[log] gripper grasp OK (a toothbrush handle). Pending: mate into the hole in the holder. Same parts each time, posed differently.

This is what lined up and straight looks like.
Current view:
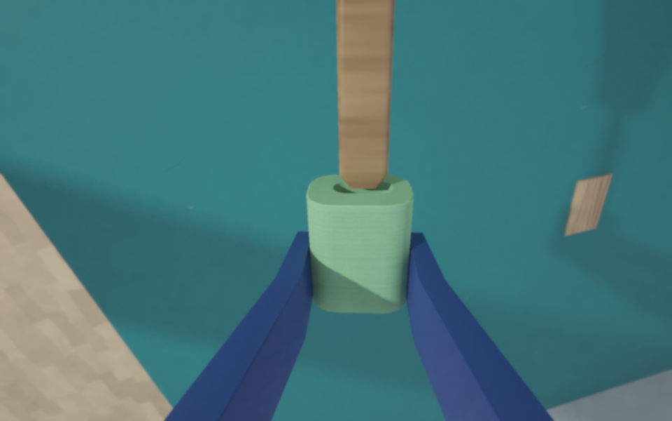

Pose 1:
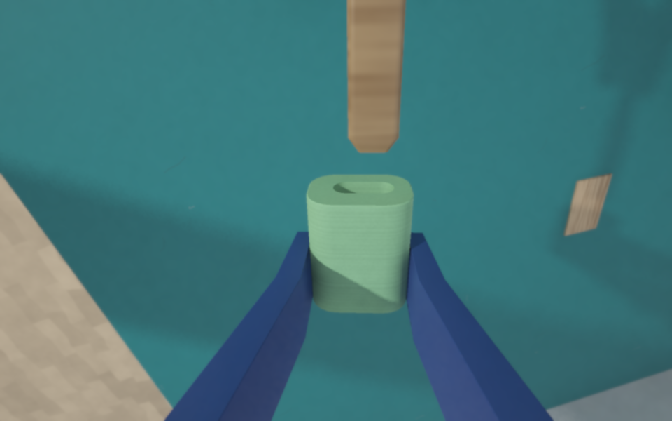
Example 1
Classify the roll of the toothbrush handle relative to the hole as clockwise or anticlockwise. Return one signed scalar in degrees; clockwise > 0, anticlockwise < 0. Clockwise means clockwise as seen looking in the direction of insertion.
-1
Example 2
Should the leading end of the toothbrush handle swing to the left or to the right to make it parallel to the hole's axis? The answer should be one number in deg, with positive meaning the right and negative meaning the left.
0

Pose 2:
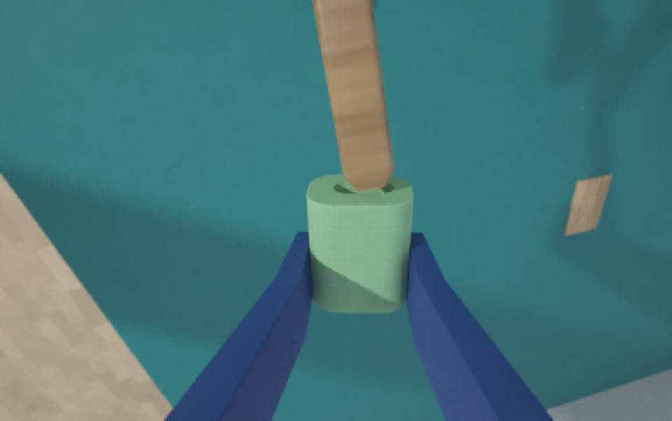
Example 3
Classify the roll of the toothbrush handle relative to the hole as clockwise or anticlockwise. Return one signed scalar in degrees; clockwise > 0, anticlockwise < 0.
3
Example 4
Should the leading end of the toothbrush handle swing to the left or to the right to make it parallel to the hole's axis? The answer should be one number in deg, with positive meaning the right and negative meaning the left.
-9

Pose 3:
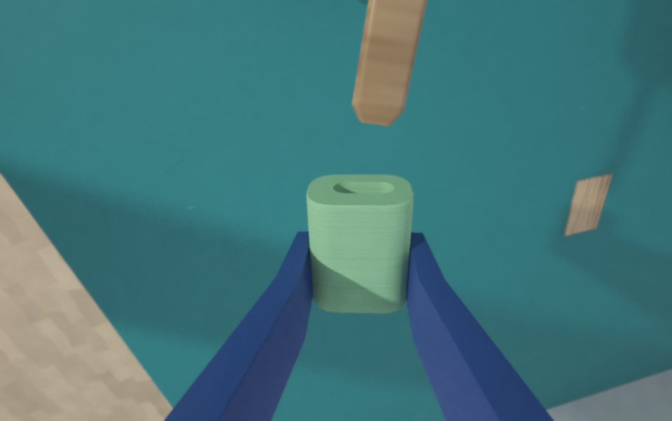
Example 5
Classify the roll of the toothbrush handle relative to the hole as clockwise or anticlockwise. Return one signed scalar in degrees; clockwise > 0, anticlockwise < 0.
-8
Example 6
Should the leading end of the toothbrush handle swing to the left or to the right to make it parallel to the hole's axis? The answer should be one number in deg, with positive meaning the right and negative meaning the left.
9

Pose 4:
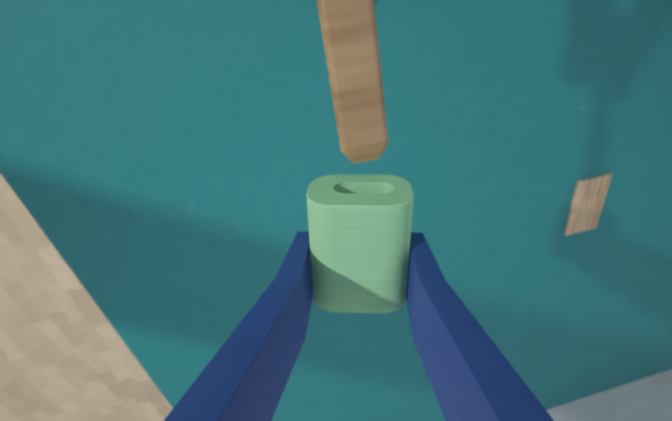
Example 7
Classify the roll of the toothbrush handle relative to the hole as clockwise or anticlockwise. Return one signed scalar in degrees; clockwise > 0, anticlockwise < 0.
-10
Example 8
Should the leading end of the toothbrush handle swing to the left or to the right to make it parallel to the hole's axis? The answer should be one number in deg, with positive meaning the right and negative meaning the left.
-8

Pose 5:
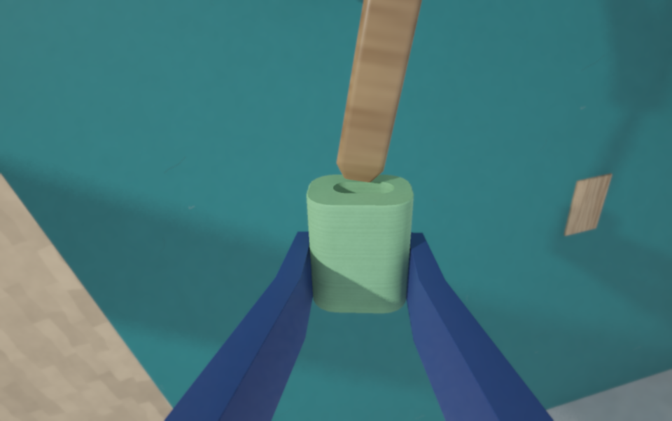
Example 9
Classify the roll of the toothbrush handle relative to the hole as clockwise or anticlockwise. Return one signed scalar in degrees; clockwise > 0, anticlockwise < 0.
-3
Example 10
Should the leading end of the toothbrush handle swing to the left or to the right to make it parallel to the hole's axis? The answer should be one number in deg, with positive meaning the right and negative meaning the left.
10

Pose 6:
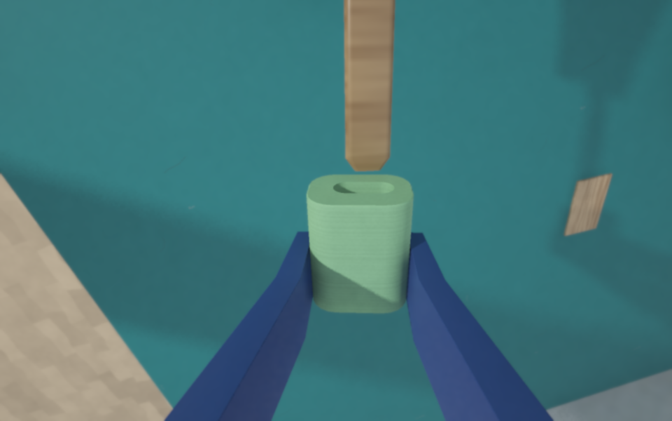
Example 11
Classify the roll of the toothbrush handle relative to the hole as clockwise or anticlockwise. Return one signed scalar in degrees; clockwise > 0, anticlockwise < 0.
-9
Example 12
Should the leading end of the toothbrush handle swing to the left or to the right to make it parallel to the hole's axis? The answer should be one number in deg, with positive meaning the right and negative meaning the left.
0

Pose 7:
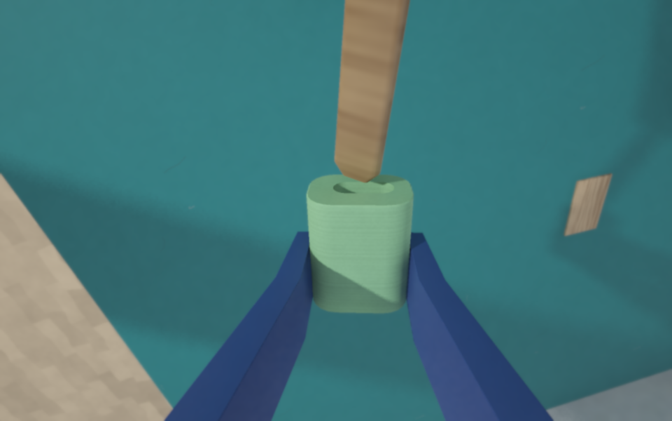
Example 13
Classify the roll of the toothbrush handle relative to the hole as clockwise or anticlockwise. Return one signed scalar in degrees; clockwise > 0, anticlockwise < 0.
23
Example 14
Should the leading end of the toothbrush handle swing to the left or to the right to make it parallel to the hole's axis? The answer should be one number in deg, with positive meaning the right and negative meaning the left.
5
